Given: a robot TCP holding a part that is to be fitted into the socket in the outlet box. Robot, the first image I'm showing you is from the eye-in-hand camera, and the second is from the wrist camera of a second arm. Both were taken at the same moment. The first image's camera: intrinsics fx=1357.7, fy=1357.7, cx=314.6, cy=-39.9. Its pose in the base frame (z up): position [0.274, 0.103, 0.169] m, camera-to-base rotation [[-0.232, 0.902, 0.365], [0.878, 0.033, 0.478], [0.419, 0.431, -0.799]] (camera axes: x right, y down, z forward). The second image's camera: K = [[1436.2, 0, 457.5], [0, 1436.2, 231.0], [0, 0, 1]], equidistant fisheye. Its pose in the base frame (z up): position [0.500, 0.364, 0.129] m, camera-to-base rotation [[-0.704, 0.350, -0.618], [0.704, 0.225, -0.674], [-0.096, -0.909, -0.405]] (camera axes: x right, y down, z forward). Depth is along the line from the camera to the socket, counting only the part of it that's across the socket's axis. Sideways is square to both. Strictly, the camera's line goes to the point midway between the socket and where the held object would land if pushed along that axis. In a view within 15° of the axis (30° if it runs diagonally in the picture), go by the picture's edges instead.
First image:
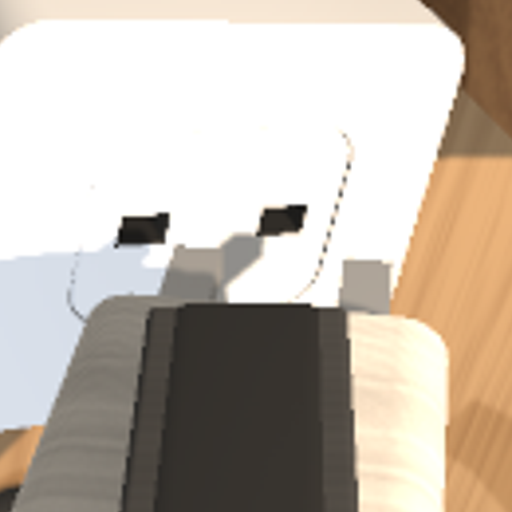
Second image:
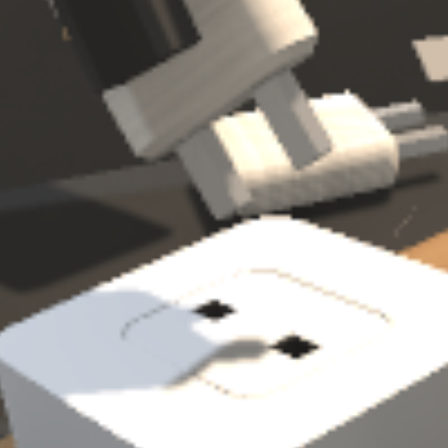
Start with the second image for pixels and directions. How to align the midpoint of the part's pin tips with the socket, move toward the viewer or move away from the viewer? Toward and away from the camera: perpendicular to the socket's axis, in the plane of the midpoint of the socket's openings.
toward
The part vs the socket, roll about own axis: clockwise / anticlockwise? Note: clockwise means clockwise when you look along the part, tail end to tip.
anticlockwise
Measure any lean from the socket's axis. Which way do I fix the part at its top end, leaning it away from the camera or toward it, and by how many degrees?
Toward the camera, 24°
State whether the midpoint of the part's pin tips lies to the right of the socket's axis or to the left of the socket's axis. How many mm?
right, 7.3 mm
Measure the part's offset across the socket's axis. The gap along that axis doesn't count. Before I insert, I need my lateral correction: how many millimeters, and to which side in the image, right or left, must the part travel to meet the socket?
7.3 mm, left
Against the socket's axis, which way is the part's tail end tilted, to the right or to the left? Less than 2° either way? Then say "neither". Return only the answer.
left
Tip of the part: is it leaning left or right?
Right.
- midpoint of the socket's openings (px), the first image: x=214, y=225
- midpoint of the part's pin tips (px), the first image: x=283, y=263
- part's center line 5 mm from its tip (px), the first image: x=278, y=287
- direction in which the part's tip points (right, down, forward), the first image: [0.11, -0.43, 0.90]
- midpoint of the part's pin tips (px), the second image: x=274, y=187
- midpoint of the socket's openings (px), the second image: x=253, y=327
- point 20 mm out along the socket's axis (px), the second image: x=233, y=217
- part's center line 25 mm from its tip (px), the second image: x=199, y=55
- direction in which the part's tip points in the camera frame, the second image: [0.50, 0.86, 0.05]
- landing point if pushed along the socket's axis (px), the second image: x=293, y=304
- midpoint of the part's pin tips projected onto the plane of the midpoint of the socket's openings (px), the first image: x=222, y=170
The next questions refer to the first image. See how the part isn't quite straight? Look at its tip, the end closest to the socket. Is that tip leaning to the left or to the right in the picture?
Right
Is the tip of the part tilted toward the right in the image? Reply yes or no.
yes
